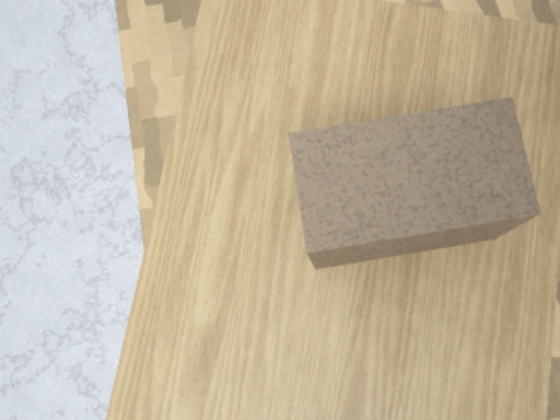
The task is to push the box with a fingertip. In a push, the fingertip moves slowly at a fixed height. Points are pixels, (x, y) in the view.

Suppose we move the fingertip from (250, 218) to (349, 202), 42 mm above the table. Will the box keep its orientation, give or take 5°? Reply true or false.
true
